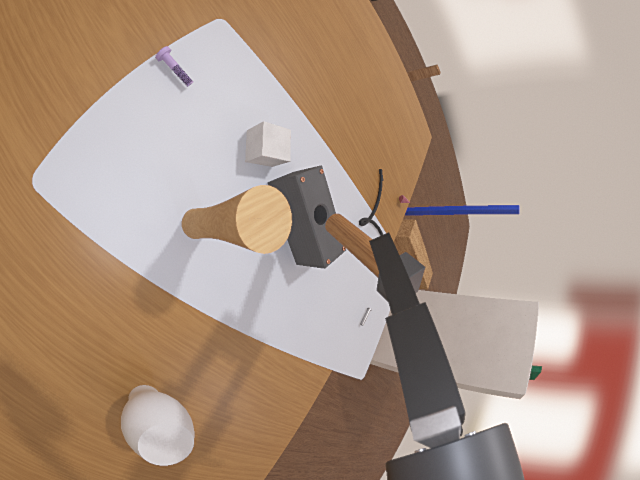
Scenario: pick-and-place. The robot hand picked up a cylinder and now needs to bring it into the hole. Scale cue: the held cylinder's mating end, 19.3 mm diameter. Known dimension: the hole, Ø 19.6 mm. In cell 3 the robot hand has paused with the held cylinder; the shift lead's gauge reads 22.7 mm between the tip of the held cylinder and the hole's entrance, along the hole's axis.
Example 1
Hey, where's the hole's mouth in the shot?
(321,215)
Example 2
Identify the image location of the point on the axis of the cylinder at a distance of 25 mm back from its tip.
(349,236)
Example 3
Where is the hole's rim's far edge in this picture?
(328,214)
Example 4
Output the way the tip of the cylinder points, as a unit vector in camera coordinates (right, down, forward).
[-0.49, -0.49, 0.72]
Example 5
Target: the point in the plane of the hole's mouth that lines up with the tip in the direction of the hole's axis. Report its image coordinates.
(314,222)
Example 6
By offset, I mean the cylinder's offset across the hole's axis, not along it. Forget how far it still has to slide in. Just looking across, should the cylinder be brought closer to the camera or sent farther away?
farther away
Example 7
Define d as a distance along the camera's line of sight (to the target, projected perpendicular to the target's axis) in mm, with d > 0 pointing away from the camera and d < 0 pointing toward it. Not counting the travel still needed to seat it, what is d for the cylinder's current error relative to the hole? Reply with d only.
-10.6
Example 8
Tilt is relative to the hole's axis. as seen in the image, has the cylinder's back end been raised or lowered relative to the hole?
it's been lowered.
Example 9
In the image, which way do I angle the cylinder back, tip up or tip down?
Tip down
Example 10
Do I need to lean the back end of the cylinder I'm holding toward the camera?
No.
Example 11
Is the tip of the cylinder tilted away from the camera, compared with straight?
Yes
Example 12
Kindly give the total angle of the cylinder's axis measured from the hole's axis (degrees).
30.8°
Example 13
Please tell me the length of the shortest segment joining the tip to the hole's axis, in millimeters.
12.8 mm
